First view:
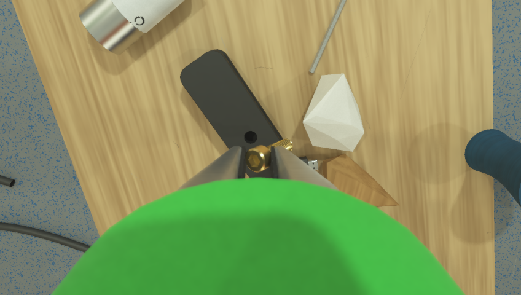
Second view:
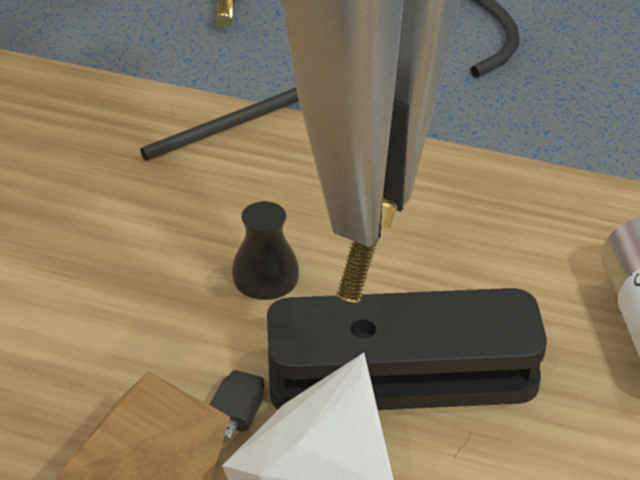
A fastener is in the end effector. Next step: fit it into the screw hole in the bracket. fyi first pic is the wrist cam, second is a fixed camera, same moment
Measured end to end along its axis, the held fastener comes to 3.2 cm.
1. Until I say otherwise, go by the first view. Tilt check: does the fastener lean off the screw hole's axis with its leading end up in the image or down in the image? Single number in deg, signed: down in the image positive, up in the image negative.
0
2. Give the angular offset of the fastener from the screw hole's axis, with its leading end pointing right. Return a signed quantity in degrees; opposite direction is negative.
+35
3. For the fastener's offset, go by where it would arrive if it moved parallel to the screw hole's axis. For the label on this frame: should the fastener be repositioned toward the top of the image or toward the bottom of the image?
Bottom
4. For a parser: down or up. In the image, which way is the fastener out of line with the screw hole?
up
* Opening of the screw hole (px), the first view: (250, 137)
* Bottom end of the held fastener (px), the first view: (287, 145)
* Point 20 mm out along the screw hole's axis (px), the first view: (250, 146)
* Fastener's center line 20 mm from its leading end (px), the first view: (267, 154)
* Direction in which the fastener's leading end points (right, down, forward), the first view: [0.57, -0.25, 0.78]
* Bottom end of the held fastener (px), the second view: (347, 298)
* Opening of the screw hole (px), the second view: (363, 328)
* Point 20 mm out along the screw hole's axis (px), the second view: (364, 285)
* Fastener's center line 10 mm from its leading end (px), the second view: (356, 267)
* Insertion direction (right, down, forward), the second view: [0.00, 0.74, 0.67]
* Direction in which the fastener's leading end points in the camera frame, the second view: [-0.28, 0.94, 0.19]
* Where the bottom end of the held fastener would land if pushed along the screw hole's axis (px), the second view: (345, 376)
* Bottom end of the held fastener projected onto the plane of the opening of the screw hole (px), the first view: (282, 129)
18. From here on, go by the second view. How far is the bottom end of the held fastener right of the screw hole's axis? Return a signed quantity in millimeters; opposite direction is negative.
-5.3
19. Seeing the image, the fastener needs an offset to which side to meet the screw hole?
The right
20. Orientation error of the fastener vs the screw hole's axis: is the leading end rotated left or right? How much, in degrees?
15° left
